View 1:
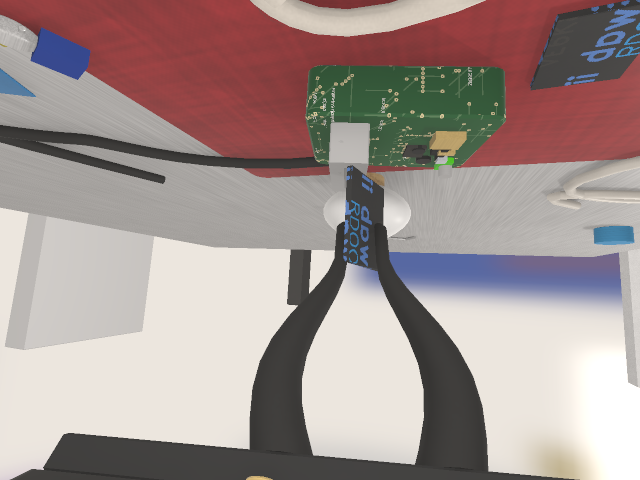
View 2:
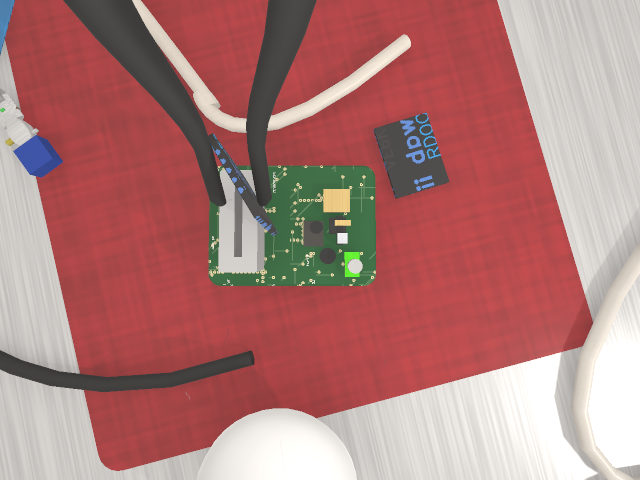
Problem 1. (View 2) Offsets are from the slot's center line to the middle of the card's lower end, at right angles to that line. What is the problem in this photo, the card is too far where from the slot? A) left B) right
B
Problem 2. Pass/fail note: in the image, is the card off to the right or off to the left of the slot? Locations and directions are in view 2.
Off to the right
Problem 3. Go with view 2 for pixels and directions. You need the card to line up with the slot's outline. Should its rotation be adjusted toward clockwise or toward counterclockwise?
It should be adjusted toward clockwise.
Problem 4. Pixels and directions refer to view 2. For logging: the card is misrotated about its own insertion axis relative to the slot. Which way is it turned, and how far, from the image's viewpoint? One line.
counterclockwise 31.8 degrees
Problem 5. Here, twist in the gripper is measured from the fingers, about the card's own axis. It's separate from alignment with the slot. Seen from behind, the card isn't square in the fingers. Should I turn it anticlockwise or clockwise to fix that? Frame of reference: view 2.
clockwise
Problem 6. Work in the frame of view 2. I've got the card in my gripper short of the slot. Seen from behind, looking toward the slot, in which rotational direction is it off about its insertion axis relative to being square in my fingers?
Counter-clockwise
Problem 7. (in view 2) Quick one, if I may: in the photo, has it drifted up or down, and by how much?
Up, 5.4 mm
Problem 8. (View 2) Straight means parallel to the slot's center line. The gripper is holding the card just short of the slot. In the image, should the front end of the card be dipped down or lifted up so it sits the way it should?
up
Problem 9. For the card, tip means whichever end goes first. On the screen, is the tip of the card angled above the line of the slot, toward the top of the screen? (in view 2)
No
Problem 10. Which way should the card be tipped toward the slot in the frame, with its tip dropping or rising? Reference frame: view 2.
rising
